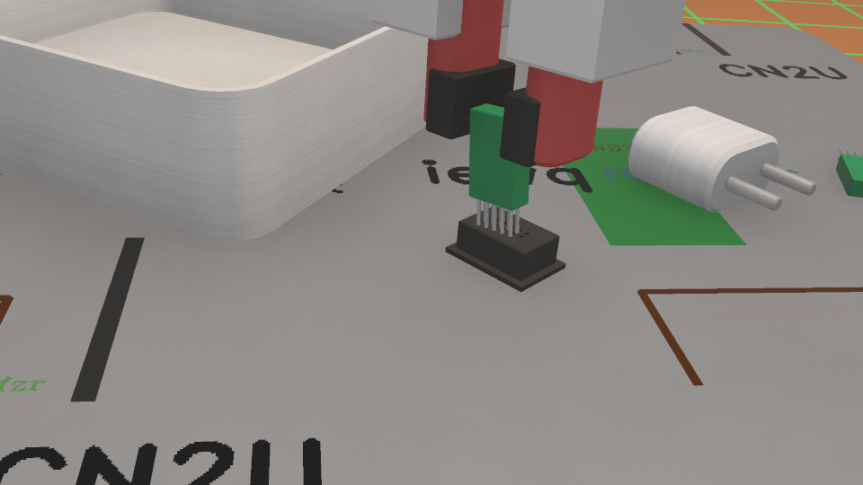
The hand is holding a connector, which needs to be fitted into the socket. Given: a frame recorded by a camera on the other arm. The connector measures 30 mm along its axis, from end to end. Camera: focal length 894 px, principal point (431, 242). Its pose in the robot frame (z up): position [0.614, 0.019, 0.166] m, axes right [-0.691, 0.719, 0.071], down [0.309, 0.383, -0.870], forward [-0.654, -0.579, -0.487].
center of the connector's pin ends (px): (497, 228)
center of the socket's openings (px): (509, 227)
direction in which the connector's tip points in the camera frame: [0.01, 0.91, 0.42]
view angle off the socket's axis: 62 degrees
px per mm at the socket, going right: 3.8
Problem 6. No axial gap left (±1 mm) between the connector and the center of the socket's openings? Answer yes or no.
no
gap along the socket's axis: 6.7 mm
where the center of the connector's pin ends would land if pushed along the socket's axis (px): (494, 252)
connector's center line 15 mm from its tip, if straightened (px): (504, 173)
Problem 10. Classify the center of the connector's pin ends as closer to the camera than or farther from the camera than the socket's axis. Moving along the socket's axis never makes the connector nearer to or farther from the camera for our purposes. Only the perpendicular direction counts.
closer
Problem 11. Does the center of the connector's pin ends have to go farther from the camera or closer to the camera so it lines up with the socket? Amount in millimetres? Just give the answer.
14.2 mm farther
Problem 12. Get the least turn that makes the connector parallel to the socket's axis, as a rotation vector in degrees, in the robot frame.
[-6, 0, 0]
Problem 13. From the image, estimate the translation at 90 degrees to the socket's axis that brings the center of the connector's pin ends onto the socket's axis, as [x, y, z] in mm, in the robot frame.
[-13.1, -6.1, 0.0]
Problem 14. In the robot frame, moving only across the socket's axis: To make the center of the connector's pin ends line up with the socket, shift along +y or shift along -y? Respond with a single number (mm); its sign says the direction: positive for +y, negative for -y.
-6.1
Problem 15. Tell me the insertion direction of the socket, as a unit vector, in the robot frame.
[0.00, 0.00, -1.00]
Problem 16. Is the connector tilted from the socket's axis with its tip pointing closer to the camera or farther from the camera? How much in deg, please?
4 degrees closer
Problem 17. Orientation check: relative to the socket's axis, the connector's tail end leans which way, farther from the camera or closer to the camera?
farther
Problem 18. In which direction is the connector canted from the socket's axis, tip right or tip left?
right
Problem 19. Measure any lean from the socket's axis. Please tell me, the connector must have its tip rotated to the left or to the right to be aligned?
To the left.
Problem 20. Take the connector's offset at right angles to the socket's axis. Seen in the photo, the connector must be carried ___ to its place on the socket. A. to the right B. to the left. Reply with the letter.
A
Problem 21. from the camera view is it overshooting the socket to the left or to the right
to the left
